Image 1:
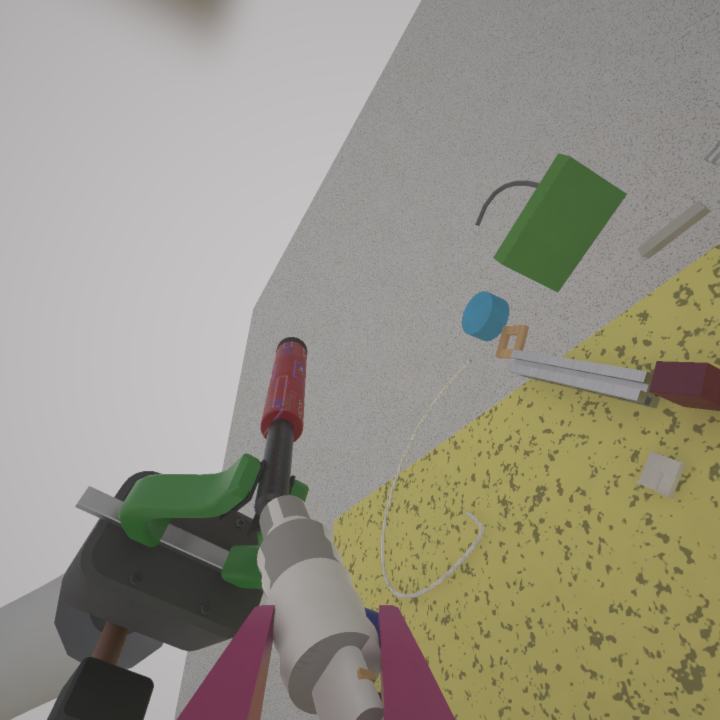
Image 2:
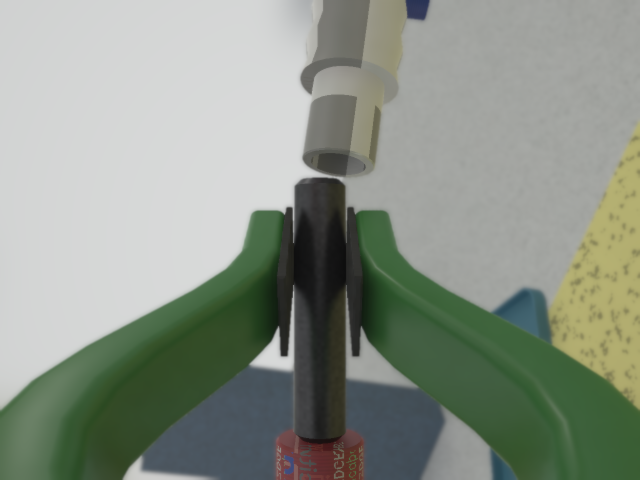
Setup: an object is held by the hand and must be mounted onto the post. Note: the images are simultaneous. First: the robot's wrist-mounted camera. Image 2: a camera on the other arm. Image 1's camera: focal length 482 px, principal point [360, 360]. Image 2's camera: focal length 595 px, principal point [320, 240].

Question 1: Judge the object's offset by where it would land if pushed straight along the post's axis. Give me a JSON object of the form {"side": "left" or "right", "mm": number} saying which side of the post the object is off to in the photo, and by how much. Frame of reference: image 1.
{"side": "right", "mm": 4.7}
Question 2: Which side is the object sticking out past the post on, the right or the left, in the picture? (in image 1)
right
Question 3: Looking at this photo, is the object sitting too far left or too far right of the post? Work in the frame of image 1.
It's sitting too far right.
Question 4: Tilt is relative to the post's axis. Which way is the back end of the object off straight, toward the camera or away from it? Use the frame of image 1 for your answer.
Toward the camera, by 8.4°.
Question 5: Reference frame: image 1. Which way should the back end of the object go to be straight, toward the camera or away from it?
Away from the camera, by 8.4°.
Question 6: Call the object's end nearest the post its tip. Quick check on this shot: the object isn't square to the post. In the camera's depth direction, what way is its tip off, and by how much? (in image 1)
Away from the camera, 8.4°
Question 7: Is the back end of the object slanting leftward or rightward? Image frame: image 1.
It slants rightward.
